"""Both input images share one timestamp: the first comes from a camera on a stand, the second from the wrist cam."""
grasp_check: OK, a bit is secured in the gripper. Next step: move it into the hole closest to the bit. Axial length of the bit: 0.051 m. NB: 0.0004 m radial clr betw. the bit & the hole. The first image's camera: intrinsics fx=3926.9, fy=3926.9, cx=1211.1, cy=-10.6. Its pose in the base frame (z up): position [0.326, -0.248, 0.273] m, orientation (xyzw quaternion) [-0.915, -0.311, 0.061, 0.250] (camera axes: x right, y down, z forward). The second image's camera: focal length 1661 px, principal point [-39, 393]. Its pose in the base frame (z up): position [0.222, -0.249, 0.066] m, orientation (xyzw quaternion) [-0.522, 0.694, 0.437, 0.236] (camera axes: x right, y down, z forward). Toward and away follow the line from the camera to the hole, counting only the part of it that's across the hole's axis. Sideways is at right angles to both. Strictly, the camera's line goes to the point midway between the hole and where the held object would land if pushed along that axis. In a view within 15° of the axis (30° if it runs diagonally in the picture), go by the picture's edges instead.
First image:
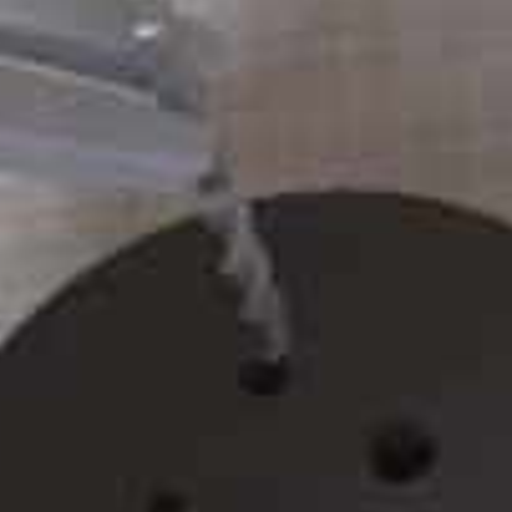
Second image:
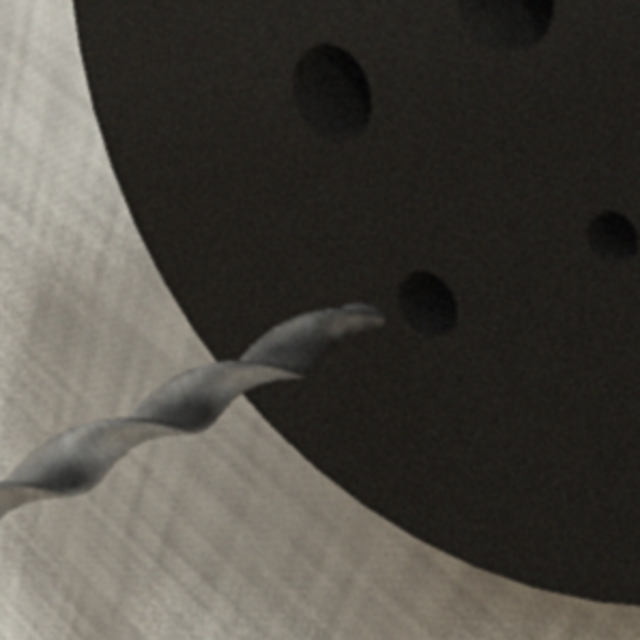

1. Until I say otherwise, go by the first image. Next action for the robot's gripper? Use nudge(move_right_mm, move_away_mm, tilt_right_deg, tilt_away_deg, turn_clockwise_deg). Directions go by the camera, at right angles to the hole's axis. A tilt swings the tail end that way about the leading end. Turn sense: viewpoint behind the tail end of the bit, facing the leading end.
nudge(-1.6, 0.0, 0, 0, 0)

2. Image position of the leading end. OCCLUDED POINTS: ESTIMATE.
[277, 347]

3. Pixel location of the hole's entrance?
[264, 374]

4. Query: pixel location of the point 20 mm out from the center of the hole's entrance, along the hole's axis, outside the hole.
[217, 257]

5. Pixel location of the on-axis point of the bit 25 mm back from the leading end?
[218, 195]

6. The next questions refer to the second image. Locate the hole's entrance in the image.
[427, 304]

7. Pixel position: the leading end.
[362, 316]

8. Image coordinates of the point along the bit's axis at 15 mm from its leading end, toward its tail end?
[155, 420]

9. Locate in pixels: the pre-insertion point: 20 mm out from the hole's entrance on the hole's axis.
[153, 446]

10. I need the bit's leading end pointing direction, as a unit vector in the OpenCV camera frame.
[0.78, -0.36, 0.51]

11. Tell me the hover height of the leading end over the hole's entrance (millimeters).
3.3

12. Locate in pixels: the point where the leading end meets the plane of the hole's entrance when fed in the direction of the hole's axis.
[402, 295]

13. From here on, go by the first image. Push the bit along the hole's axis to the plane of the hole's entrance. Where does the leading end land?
[284, 365]
